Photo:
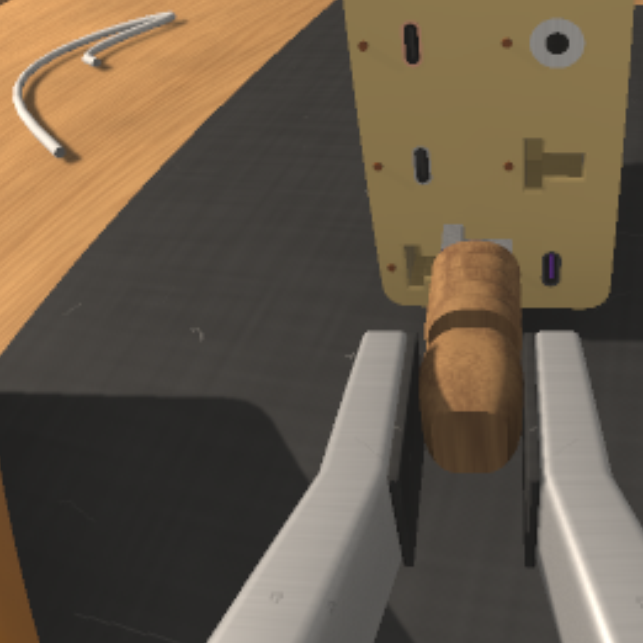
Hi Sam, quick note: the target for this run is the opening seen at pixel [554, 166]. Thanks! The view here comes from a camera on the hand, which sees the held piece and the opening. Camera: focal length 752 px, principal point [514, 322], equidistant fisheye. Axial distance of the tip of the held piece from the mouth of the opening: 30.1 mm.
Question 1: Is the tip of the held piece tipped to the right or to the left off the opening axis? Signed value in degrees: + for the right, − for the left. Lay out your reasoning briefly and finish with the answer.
Tip at [478, 250]
30 mm back along its center line: [473, 369]
If it were straight, that would be at [464, 378]
The difference has a component of 8.6 px to the right
At about 6.95 px/mm, that's 8.6 / 6.95 = 1.2 mm
Its back end leans asin(1.2 / 30) = 2° that way, so its tip points to the left
Answer: -2
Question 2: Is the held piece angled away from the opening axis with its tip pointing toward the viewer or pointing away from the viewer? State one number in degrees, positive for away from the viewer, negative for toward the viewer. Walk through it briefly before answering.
If it were straight, the held piece would be seen about 38° from end-on
It's seen about 34° from end-on
Its back end leans 38 - 34 = 4° toward the viewer, so its tip points away from the viewer
Answer: 4
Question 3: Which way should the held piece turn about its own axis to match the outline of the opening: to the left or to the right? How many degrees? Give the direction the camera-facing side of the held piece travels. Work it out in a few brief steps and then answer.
Across its tip, its midline runs from [447, 250] to [510, 250]
Matched to the opening, that would run from [447, 251] to [510, 250]
So it's rolled about 1° to the right
Answer: 1 degree left
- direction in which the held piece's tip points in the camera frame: [-0.01, -0.64, 0.77]
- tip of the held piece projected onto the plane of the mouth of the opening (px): [489, 161]
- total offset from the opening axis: 13.4 mm
